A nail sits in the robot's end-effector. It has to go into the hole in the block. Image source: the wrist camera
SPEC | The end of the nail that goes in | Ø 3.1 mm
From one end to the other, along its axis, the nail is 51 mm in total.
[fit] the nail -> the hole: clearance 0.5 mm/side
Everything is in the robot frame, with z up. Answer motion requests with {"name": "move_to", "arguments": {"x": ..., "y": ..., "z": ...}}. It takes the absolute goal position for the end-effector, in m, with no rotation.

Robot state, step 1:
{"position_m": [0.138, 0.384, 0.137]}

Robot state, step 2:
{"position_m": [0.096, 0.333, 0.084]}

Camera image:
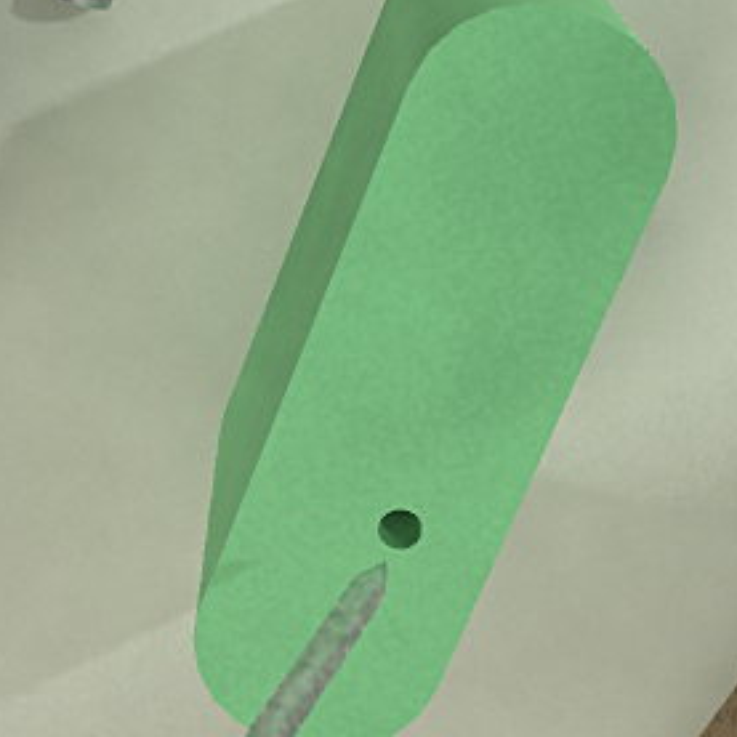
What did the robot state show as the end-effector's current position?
[0.096, 0.333, 0.084]

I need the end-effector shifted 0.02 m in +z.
{"name": "move_to", "arguments": {"x": 0.096, "y": 0.333, "z": 0.104}}

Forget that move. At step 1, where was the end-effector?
[0.138, 0.384, 0.137]

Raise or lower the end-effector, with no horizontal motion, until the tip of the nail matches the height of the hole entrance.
{"name": "move_to", "arguments": {"x": 0.096, "y": 0.333, "z": 0.074}}
